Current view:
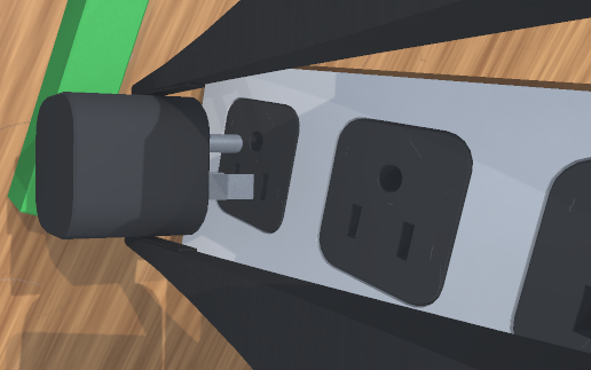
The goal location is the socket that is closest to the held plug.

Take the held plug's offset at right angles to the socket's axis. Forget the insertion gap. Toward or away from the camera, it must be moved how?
Away from the camera
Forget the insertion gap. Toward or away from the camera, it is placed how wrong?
Too much toward the camera
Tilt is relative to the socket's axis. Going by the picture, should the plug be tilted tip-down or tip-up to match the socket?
tip-down
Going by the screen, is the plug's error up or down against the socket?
The error is down on the screen.
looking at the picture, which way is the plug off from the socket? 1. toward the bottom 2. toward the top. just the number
1
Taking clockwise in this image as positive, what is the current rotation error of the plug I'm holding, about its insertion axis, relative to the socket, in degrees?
-11°
